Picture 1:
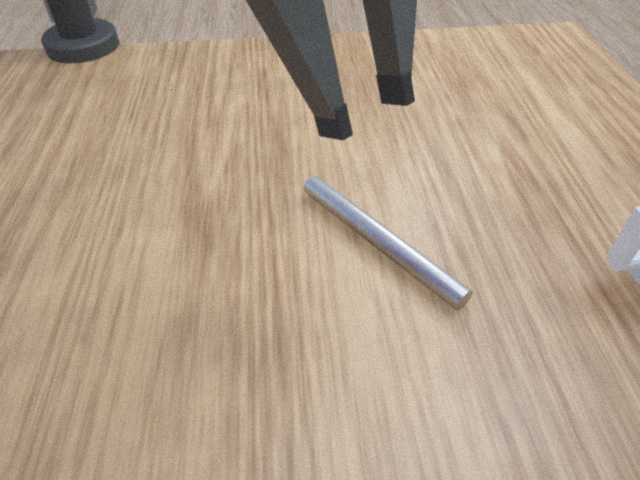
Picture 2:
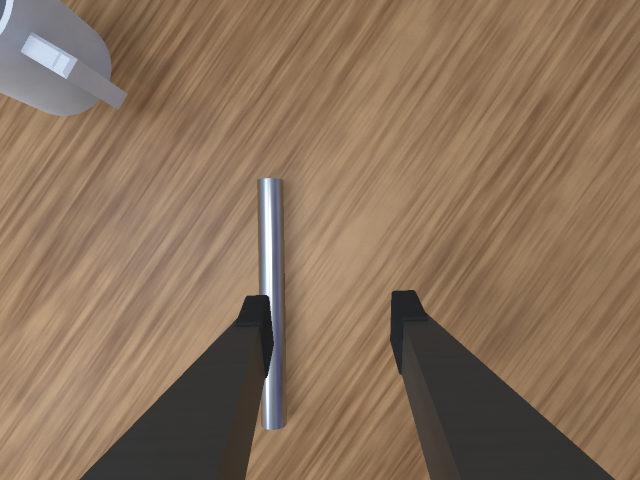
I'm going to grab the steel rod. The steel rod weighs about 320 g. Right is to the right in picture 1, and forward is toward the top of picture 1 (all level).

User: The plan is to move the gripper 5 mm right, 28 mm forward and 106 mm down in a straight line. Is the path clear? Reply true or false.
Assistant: true
